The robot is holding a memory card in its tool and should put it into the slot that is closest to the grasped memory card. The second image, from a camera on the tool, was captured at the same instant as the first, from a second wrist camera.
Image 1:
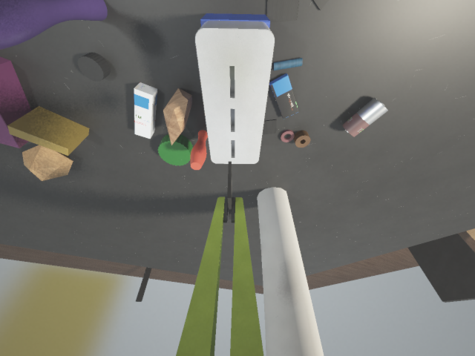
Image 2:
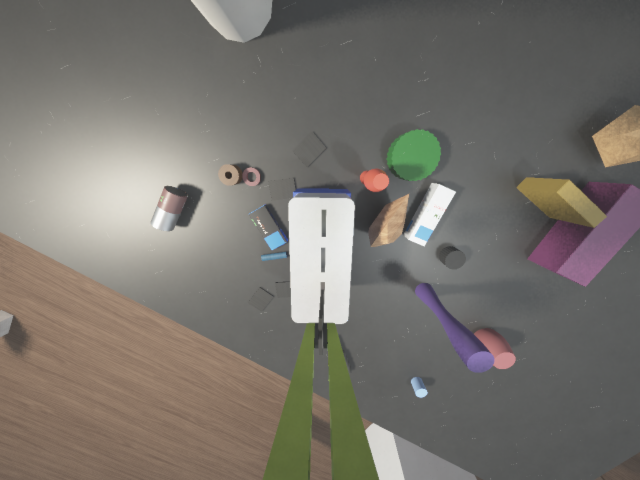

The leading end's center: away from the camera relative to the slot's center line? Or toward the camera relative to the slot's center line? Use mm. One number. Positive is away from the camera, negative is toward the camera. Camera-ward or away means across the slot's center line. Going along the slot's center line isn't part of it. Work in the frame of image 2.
1.5

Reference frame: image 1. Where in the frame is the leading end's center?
(230, 173)

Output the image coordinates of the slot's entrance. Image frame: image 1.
(232, 121)

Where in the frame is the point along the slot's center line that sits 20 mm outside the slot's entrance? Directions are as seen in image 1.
(232, 131)

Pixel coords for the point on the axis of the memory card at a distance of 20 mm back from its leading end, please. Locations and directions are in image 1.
(230, 194)

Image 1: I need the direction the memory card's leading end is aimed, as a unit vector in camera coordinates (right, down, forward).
[-0.02, -0.75, 0.66]

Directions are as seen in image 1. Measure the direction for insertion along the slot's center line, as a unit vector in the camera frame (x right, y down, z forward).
[0.00, -0.75, 0.67]

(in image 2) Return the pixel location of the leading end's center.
(322, 305)

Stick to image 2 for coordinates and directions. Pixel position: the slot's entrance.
(323, 260)

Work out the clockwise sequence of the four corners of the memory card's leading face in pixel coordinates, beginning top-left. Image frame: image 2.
(320, 289), (323, 289), (323, 320), (320, 320)

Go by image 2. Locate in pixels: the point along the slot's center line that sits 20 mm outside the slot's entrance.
(323, 268)

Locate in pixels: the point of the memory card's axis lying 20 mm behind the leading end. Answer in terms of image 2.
(321, 323)

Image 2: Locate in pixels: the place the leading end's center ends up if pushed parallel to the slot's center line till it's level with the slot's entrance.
(323, 261)

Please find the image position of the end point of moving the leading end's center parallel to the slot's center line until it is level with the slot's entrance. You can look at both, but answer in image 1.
(232, 119)

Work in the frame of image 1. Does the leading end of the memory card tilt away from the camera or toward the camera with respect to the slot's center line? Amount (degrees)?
0°
